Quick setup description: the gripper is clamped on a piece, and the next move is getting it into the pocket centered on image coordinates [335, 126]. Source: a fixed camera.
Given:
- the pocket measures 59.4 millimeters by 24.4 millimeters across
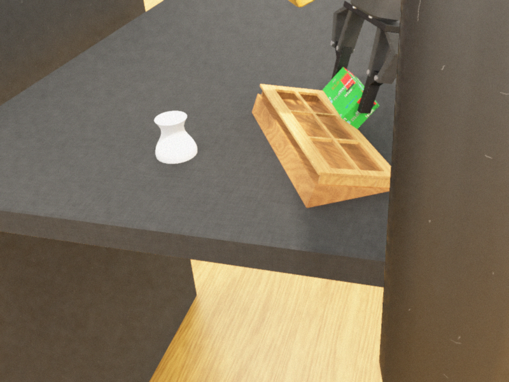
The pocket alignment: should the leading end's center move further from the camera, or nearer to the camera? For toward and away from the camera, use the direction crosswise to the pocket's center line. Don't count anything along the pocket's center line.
Nearer
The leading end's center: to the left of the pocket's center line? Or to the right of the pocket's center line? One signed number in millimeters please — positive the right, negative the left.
-1.3
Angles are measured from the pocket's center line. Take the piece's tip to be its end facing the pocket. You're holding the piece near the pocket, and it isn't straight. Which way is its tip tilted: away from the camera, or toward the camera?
toward
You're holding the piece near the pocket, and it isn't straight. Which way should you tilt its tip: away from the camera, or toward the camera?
away
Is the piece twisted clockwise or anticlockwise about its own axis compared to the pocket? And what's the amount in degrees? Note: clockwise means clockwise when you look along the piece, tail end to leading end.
3 degrees anticlockwise
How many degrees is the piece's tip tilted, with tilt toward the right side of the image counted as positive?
-27°
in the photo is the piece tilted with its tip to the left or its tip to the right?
left
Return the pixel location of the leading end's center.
x=339, y=108
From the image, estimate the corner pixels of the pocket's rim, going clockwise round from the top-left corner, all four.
x=315, y=113, x=336, y=115, x=357, y=140, x=335, y=138
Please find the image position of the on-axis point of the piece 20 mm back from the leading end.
x=353, y=94
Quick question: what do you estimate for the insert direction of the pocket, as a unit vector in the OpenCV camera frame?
[-0.19, 0.86, 0.48]
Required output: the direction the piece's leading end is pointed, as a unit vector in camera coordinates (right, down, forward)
[-0.63, 0.69, 0.37]
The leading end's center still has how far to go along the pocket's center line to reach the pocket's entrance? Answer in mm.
15.2 mm
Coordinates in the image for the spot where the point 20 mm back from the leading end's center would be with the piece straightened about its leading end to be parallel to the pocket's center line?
x=344, y=90
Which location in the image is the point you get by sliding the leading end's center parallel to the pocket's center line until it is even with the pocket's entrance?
x=335, y=122
